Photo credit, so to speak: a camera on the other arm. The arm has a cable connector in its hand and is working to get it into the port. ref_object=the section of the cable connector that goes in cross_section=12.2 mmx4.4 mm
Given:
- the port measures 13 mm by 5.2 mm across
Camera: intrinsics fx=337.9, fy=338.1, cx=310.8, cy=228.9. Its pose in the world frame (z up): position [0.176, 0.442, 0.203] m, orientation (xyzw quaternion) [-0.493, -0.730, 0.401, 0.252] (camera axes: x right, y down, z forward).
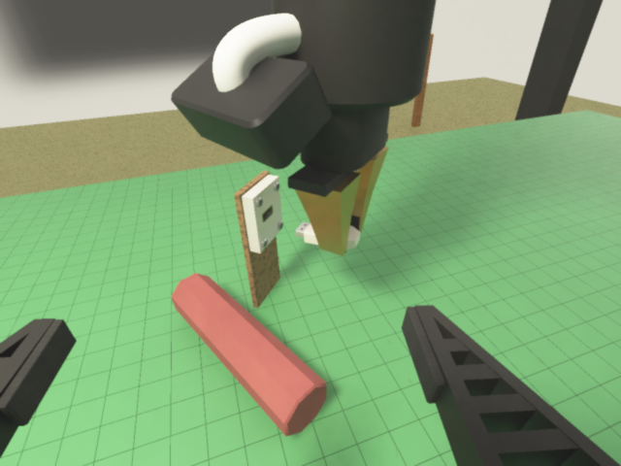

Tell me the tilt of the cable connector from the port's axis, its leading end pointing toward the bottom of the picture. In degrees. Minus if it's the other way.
1
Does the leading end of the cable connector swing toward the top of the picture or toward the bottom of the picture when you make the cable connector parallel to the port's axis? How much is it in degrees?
1° up
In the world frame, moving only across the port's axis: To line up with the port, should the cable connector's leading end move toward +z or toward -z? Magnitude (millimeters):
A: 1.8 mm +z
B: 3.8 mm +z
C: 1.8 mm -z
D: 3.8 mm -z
B
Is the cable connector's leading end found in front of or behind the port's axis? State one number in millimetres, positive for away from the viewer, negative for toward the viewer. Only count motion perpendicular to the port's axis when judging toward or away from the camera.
-1.9
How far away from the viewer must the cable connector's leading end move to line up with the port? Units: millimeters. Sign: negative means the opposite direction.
1.9
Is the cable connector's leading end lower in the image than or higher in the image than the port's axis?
lower
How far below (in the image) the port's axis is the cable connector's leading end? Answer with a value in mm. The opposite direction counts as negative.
6.0
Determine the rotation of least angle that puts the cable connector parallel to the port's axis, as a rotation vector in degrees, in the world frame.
[-2, 0, 1]
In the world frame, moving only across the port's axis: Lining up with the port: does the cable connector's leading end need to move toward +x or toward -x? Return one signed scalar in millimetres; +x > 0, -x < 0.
-5.0
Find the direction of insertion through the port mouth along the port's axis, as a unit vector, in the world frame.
[0.00, -1.00, 0.00]
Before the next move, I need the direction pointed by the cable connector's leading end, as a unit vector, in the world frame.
[-0.01, -1.00, -0.04]
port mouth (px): [267, 213]
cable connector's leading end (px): [299, 228]
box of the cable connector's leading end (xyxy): [294, 221, 303, 236]
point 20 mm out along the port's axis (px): [293, 218]
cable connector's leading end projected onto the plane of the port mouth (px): [264, 221]
